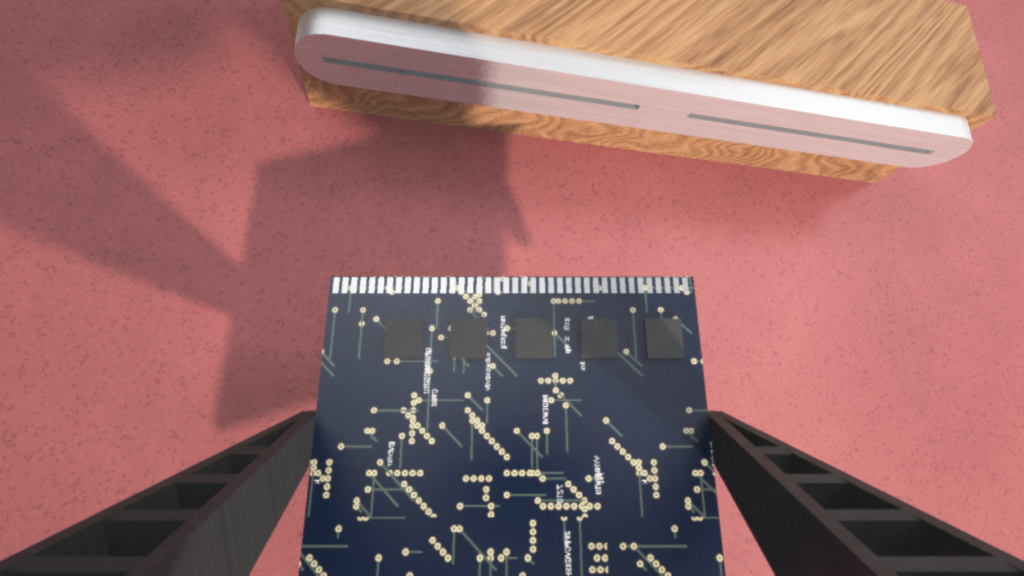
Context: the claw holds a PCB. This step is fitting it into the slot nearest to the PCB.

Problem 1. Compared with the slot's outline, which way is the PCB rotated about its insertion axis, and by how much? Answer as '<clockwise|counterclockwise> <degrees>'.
counterclockwise 11.6

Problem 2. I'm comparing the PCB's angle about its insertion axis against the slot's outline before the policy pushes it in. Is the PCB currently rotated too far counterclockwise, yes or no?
Yes.

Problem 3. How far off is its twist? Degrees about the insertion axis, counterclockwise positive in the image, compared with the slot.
+11.6

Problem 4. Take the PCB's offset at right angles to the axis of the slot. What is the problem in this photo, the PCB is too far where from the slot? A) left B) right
B

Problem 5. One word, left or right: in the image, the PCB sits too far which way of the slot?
right

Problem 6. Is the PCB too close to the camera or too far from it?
Too close

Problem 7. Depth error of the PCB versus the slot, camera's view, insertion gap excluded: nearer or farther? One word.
nearer

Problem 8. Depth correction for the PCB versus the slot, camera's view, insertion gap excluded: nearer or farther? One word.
farther
